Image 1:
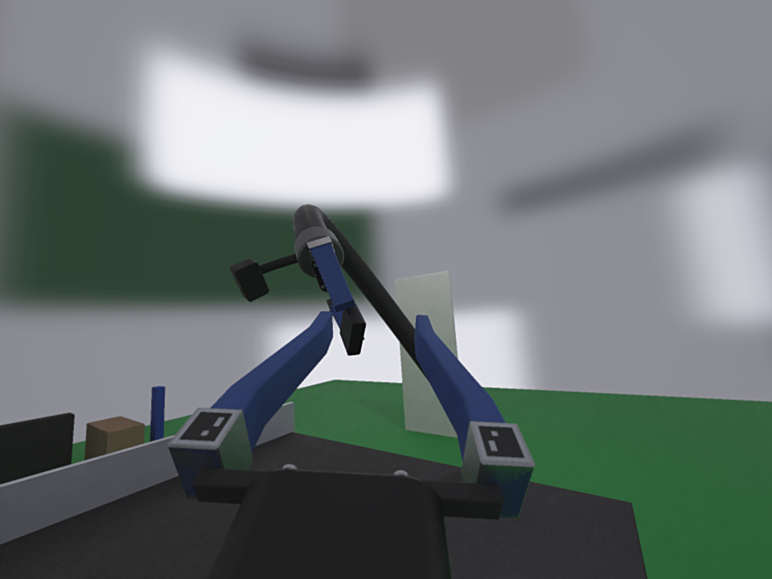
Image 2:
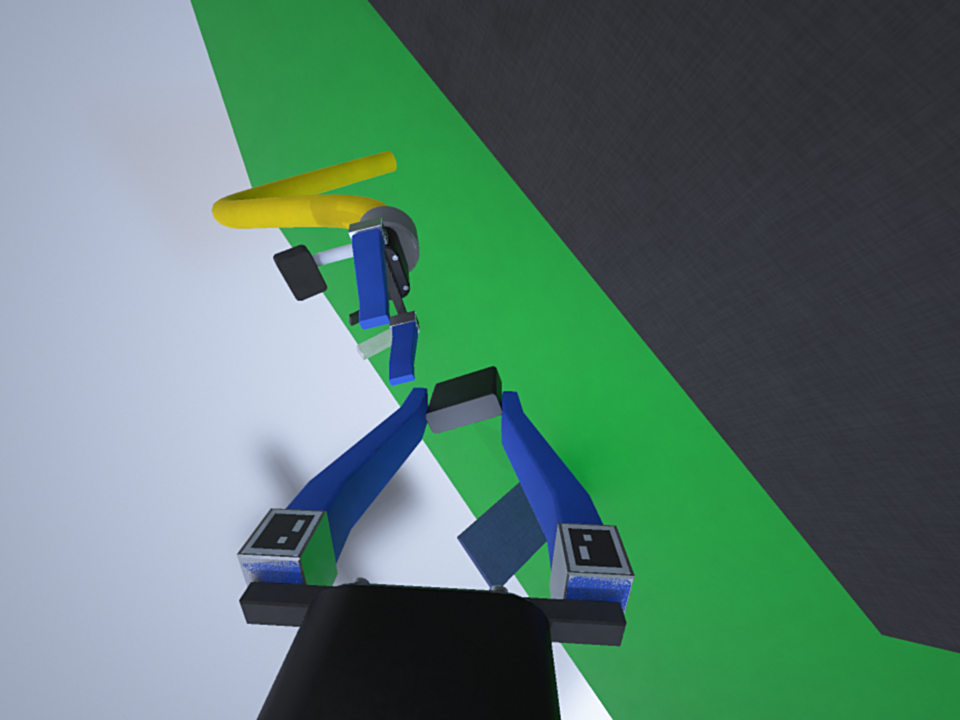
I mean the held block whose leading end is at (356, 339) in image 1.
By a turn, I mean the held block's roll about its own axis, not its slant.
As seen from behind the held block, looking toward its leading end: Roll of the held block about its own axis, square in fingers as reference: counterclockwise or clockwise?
Counterclockwise
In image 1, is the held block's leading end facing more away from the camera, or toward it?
Toward
